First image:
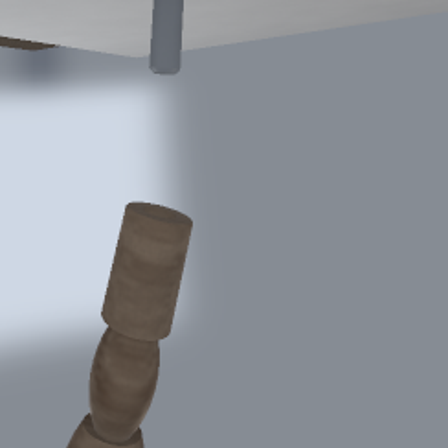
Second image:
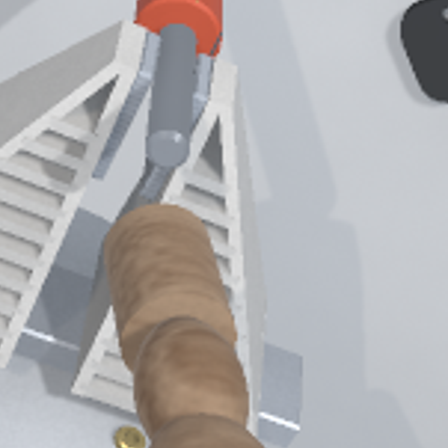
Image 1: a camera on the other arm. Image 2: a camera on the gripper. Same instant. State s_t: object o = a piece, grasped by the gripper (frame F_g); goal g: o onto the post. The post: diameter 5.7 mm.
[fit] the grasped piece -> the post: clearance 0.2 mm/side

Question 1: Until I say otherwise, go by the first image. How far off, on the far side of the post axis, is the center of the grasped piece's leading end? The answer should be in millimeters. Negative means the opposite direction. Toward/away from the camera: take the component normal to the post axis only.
1.2
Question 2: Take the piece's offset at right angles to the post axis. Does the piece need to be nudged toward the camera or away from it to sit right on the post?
Toward it
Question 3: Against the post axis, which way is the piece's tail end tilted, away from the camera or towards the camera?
away
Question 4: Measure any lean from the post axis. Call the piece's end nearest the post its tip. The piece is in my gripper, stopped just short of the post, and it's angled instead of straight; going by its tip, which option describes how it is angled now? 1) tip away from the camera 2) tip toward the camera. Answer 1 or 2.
2
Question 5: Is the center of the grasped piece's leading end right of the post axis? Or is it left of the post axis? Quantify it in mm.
0.5 mm right
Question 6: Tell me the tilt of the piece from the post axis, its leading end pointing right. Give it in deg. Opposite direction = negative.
10
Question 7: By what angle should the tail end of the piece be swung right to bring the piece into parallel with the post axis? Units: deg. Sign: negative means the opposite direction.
10
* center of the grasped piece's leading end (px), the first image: x=159, y=212
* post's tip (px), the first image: x=164, y=73
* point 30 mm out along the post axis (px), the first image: x=154, y=252
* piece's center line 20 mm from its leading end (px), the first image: x=132, y=335
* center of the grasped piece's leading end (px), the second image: x=156, y=248
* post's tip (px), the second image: x=167, y=152
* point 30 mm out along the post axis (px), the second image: x=155, y=288
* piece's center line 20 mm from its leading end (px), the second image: x=182, y=356
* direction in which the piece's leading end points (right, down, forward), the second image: [-0.18, -0.54, 0.82]
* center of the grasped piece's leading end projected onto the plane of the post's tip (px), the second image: x=166, y=144
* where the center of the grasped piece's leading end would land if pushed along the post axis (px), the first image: x=167, y=74
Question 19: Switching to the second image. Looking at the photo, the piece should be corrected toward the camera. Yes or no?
No
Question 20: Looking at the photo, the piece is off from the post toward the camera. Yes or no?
Yes
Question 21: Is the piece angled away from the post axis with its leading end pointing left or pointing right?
left
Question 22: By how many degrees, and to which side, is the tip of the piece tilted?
10° to the left
